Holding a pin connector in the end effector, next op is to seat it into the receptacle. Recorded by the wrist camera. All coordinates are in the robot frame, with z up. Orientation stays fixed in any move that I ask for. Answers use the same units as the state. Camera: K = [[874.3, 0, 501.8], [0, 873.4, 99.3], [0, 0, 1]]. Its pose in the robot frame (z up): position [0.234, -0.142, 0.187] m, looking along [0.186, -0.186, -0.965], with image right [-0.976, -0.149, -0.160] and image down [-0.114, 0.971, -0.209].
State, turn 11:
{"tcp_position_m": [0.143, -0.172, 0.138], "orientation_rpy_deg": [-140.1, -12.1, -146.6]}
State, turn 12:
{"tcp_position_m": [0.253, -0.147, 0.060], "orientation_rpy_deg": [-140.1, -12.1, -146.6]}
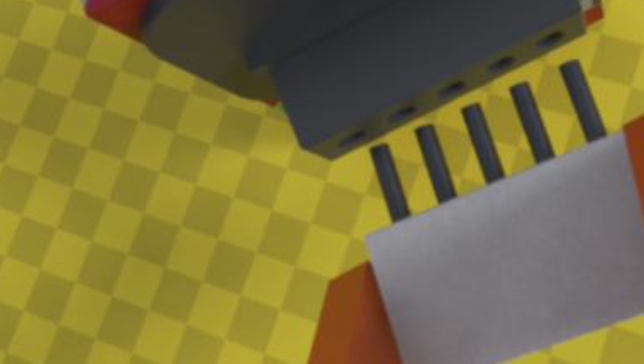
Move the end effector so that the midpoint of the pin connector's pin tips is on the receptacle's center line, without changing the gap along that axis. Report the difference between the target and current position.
[0.001, 0.001, 0.002]

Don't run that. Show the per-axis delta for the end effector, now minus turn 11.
[0.110, 0.025, -0.078]

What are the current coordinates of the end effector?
[0.253, -0.147, 0.060]
